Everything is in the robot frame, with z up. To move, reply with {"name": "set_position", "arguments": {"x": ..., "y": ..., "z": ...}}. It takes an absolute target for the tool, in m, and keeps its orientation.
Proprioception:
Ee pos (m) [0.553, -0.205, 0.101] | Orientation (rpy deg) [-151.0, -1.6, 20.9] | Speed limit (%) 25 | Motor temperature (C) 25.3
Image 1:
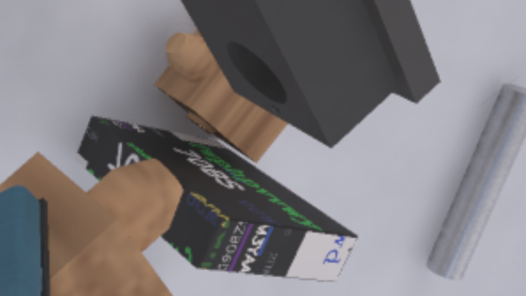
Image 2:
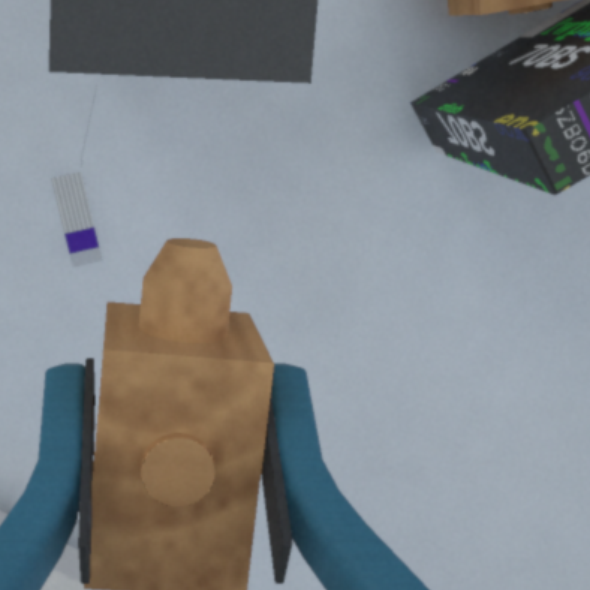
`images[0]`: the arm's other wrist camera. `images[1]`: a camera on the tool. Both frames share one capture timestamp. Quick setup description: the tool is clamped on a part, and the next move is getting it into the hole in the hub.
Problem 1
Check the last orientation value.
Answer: [-151.0, -1.6, 20.9]
